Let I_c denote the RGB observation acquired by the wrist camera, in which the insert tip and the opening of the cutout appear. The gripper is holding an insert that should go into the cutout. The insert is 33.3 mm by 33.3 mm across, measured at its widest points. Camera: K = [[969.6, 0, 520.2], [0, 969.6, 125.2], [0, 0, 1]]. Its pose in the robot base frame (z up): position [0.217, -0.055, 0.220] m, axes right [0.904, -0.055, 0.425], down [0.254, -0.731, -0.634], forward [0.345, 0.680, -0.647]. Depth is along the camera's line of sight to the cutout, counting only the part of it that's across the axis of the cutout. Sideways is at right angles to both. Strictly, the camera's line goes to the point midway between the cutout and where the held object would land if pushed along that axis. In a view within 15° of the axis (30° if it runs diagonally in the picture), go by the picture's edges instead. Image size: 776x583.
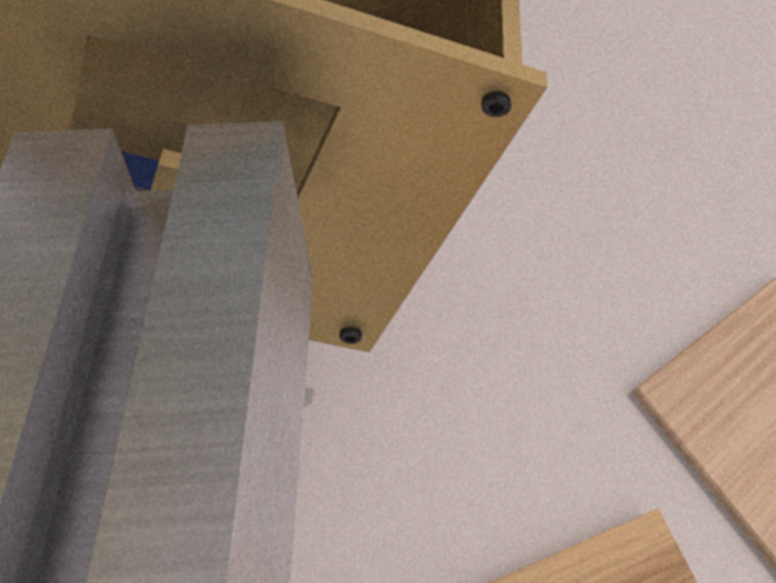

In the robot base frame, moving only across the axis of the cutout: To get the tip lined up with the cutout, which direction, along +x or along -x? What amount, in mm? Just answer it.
0.2 mm -x

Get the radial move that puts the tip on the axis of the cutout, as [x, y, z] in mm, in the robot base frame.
[-0.2, 0.0, -0.1]

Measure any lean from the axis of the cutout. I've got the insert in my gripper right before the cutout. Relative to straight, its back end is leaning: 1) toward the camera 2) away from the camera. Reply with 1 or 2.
1

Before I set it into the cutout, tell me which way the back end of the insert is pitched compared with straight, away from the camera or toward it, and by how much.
Toward the camera by 3°

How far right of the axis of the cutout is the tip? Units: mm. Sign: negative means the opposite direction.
0.2

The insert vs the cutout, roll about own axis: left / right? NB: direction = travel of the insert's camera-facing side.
left

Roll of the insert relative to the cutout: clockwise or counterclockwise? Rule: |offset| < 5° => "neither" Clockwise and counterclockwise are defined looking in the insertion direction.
counterclockwise

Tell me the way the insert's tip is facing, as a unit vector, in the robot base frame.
[-0.01, 1.00, -0.06]

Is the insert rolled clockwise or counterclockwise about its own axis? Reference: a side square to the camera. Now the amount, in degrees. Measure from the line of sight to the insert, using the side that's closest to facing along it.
19° counterclockwise

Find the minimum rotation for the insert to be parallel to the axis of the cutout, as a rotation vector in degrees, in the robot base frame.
[3, 0, -2]

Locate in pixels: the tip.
(178, 211)

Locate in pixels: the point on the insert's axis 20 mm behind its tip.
(152, 333)

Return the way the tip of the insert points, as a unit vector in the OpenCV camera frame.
[-0.09, -0.70, 0.71]

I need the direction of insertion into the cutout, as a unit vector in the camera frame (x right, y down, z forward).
[-0.03, -0.72, 0.69]

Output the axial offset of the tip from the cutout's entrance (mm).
11.7

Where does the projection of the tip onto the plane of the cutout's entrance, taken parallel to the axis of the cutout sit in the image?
(195, 149)

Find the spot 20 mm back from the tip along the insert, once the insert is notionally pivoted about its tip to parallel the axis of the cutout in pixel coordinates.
(145, 336)
